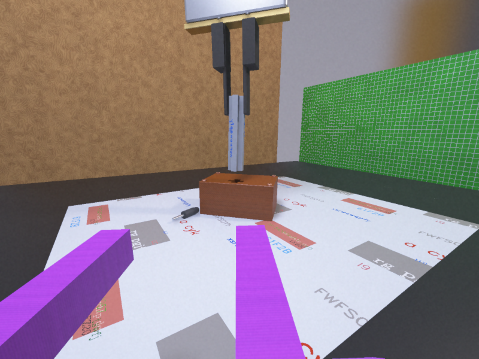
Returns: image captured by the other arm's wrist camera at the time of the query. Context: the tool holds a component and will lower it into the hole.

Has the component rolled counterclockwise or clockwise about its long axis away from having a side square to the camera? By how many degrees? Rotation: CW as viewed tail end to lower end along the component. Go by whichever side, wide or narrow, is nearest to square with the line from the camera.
Hard to tell from this view: somewhere between 45° clockwise and 12° clockwise. A closer look or another angle would help.

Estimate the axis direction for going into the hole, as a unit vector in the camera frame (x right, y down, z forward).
[0.00, 0.98, 0.22]

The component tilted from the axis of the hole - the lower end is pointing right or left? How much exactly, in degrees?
Left, 1°

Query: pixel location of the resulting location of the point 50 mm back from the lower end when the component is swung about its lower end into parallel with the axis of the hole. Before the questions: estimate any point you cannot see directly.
(235, 132)

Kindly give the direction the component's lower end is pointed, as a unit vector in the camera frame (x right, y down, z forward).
[-0.03, 0.97, 0.22]

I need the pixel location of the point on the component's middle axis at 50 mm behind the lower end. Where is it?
(236, 132)

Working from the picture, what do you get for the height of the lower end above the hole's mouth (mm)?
14.7 mm

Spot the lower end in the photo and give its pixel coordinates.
(235, 170)

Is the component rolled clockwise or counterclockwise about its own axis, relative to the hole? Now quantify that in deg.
Hard to tell from this view: somewhere between 5° clockwise and 27° counterclockwise. A closer look or another angle would help.

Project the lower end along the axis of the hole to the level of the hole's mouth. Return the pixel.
(235, 180)

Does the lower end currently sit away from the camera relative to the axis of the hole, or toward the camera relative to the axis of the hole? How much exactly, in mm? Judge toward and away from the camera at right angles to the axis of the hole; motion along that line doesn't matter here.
Can't tell exactly from this view: somewhere between 18.0 mm toward and 8.0 mm away. I'd look again from closer, or from another side.

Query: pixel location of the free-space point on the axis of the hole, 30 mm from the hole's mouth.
(235, 159)
